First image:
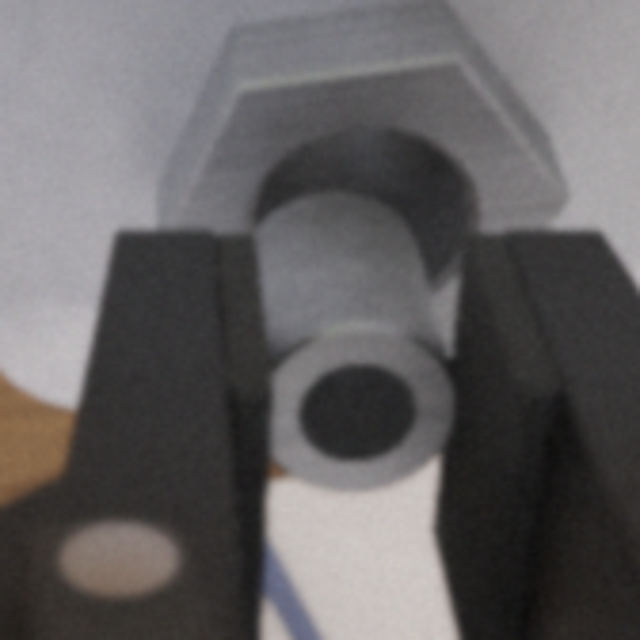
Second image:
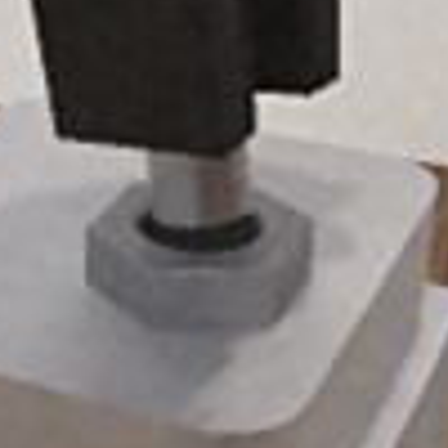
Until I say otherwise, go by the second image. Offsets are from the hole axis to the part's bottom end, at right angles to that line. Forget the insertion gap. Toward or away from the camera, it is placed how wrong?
Too much toward the camera

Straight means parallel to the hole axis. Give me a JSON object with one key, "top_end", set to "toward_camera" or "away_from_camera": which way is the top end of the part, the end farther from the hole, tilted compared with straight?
{"top_end": "away_from_camera"}

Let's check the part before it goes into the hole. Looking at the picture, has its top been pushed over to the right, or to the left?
Left

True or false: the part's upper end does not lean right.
true
